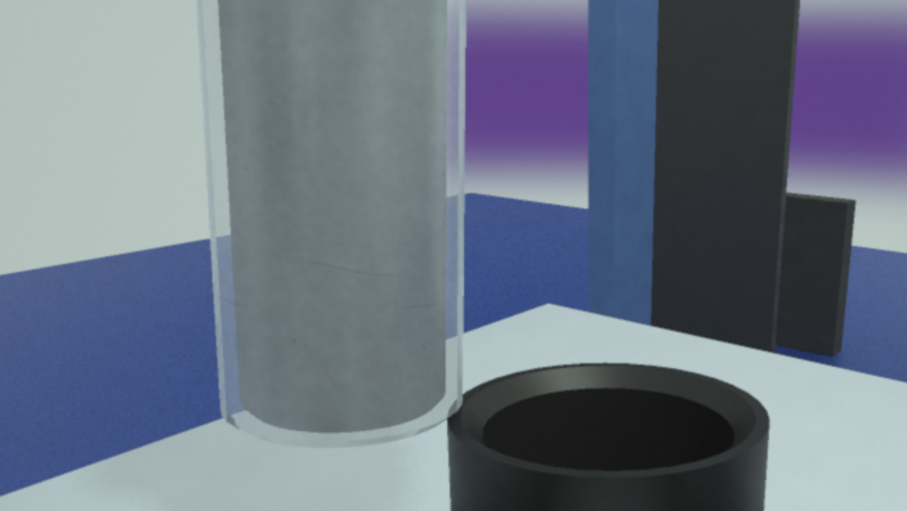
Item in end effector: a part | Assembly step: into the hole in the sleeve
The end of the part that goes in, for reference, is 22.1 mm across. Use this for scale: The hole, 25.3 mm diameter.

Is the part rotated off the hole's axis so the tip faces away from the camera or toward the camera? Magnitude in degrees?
toward, 2°
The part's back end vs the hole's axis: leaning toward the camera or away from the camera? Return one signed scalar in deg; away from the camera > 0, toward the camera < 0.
2
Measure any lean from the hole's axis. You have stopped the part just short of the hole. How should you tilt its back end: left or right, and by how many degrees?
Left, 2°
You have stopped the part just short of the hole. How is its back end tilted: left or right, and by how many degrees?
Right, 2°
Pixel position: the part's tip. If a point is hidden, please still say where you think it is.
(346, 410)
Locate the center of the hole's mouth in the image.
(608, 409)
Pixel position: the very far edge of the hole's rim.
(591, 371)
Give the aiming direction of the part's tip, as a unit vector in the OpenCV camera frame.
[-0.05, 0.97, 0.23]
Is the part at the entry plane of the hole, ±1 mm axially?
yes
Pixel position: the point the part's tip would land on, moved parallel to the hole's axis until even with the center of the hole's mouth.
(347, 416)
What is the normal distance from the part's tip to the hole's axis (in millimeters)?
26 mm
